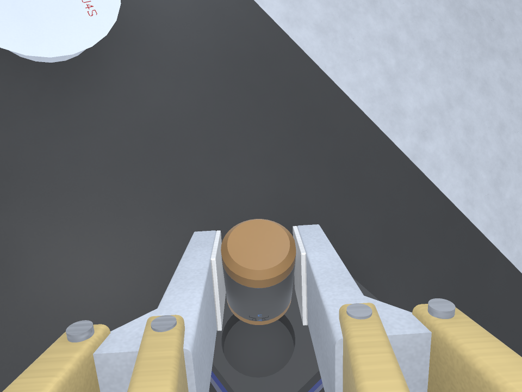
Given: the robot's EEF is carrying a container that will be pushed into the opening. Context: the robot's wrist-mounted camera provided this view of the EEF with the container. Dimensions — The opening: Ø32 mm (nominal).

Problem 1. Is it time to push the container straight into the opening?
Not yet. Swing the container's rear end 3° nearer to the camera, pivoting on its leading end. Then push it straight in.

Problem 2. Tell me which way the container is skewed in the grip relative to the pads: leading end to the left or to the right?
left

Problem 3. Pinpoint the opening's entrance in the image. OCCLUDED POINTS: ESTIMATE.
(258, 338)

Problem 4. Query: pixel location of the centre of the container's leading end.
(259, 297)

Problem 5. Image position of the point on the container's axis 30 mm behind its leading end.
(258, 245)

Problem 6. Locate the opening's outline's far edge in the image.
(256, 304)

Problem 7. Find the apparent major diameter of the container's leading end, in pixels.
53 px

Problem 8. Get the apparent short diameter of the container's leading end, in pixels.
47 px

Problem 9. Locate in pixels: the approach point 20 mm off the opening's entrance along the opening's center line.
(257, 319)

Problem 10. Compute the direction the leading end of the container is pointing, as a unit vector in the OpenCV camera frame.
[0.00, 0.69, 0.72]

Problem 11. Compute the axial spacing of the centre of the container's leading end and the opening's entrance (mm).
42.2 mm

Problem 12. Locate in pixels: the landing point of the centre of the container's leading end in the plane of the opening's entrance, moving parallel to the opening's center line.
(261, 342)

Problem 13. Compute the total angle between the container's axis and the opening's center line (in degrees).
3°
